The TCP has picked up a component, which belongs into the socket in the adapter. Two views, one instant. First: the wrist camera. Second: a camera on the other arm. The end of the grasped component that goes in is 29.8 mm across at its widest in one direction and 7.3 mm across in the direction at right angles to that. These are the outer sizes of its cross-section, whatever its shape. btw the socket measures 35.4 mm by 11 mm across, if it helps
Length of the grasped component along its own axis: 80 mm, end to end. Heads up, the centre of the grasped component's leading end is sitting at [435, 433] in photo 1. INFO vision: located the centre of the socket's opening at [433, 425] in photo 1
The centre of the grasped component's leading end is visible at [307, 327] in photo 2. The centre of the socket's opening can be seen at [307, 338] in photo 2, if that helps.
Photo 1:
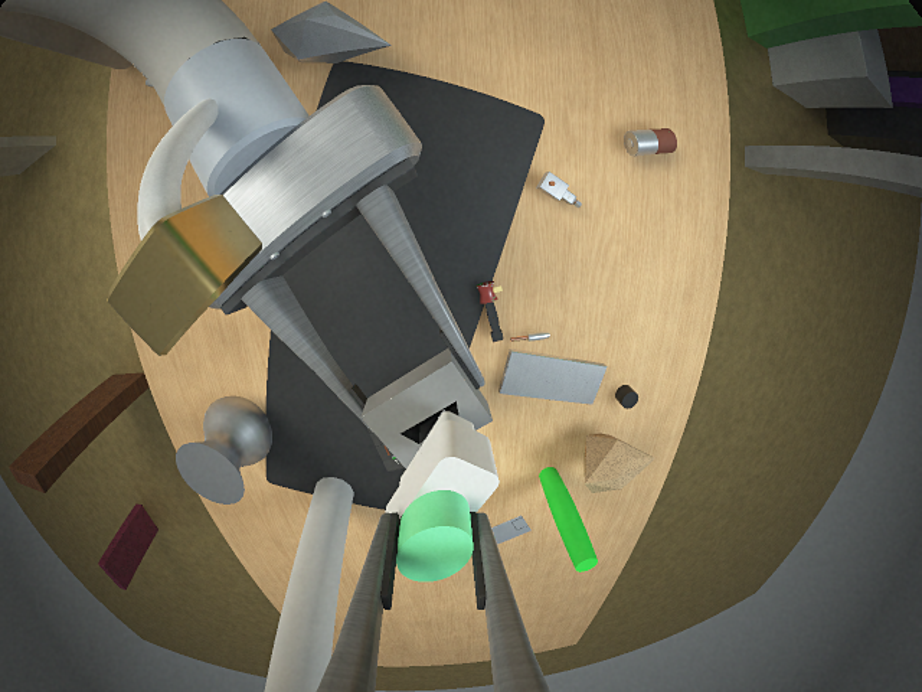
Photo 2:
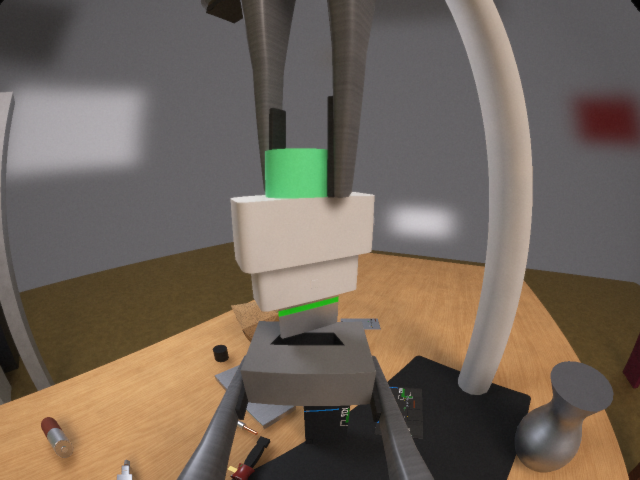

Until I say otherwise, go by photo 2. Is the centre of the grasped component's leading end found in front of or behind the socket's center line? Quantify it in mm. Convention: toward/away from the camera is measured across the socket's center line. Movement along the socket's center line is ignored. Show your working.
Photo 2: leading end at [307, 327], socket at [307, 338]
Photo 1: leading end at [435, 433], socket at [433, 425]
Let g be the gap along the axis, d the offset away from photo 2's camera, and s the offset to the right in photo 2
s ≈ -0.1 mm
In photo 2 it looks 5.7 mm out along the axis: 0.8 g + 0.6 d = 5.7
In photo 1 it looks 1.4 mm across the axis (right is positive): 0.6 d - 0.8 s = 1.4
Solving: g = 5.5 mm, d = 2.2 mm
Final answer: 2.2 mm behind
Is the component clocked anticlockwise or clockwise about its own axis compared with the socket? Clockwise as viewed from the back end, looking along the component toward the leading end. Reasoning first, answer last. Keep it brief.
Across its leading end, its midline runs from [280, 334] to [331, 319]
Matched to the socket, that would run from [278, 326] to [335, 327]
So it's rolled about 27° anticlockwise
Final answer: anticlockwise
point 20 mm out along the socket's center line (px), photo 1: [433, 447]
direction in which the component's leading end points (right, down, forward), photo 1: [-0.04, -0.33, 0.94]
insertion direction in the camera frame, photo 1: [-0.05, -0.35, 0.93]
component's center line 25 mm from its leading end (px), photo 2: [306, 280]
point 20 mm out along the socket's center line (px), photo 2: [306, 303]
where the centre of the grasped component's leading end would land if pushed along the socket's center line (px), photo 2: [307, 336]
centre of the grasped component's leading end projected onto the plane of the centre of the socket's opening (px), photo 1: [435, 428]
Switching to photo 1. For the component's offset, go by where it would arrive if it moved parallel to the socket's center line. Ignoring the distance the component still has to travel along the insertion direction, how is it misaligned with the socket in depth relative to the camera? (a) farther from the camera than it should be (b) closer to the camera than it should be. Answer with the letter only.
a
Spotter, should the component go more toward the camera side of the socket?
Yes
